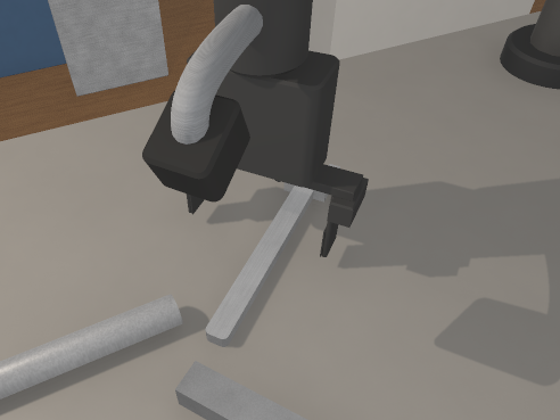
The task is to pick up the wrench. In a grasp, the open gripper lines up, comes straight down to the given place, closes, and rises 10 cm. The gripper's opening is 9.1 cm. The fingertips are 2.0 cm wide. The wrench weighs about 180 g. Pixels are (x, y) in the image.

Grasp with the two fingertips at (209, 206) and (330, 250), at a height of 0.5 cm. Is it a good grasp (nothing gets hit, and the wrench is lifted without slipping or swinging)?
Yes.
